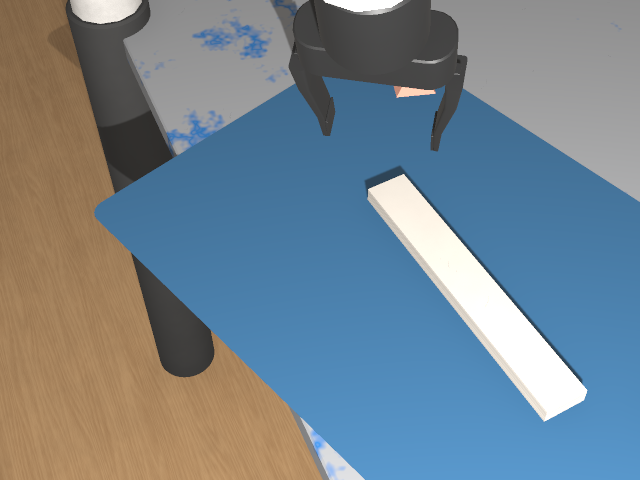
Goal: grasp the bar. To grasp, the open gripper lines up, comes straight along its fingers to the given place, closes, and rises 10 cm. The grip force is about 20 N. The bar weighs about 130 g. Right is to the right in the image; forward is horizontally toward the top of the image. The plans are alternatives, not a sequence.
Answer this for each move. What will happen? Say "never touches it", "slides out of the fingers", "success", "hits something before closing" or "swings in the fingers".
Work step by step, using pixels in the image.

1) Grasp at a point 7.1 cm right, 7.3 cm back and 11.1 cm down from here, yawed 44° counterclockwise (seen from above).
Open fingertips: (427, 307) and (504, 266)
Their height above the table: 0.8 cm
Way in: clear.
The fingers overlap it by 1.0 cm from their tips.
Width at the pads: 3.8 cm
Once gripped, the pads press on it head-on.
Weight: about 130 g
Center of mass: (467, 286)
The pads can hold that.
Answer: success

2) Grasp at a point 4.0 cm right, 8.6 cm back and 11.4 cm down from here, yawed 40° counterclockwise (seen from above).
Open fingertips: (388, 320) and (471, 283)
Their height above the table: 0.5 cm
Way in: a finger hits the bar at (485, 287).
Answer: hits something before closing

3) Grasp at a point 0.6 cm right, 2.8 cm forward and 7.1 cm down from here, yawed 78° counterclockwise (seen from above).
Open fingertips: (367, 198) and (402, 137)
Their height above the table: 4.9 cm
Way in: clear.
Between the pads: nothing. They close 3.2 cm short of it.
Answer: never touches it
